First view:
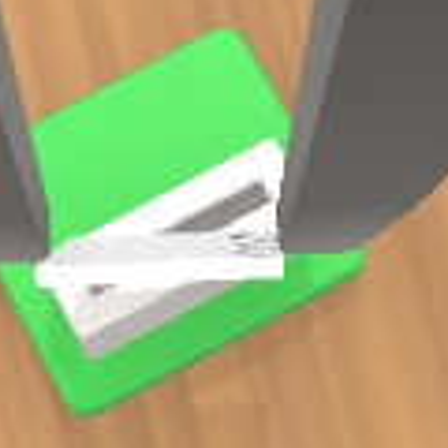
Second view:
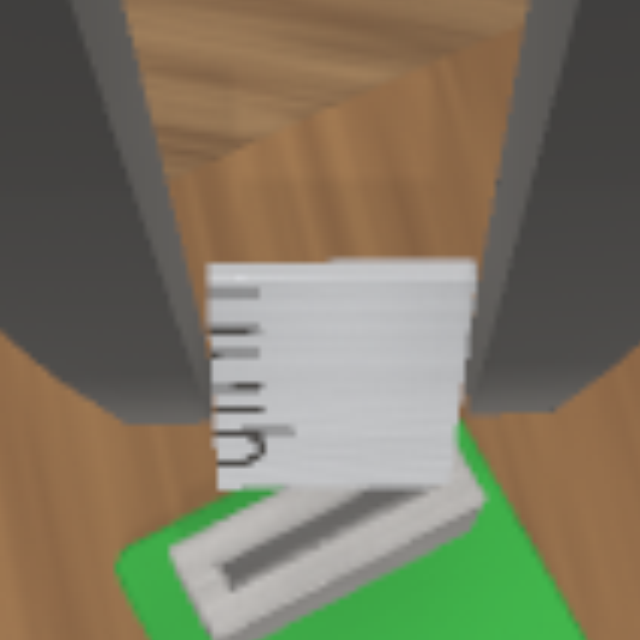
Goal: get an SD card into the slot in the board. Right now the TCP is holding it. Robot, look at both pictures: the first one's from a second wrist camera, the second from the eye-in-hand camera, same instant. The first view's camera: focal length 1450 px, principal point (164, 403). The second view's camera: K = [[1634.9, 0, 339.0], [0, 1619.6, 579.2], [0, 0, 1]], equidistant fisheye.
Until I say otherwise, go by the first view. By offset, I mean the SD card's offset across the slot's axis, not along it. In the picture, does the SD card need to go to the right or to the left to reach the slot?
It needs to go to the right.
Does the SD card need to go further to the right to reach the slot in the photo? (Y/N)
Y
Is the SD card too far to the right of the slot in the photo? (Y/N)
N
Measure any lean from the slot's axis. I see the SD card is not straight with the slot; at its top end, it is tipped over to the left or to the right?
It is tipped to the left.
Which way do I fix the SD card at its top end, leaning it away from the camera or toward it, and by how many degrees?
Away from the camera, 21°
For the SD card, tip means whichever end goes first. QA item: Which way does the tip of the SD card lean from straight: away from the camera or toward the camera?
The tip leans 21° away from the camera.
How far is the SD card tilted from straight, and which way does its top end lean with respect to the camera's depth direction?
21 degrees, top end toward the camera
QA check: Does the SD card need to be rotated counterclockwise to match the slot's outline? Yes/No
Yes
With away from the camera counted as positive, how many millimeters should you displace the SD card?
3 mm
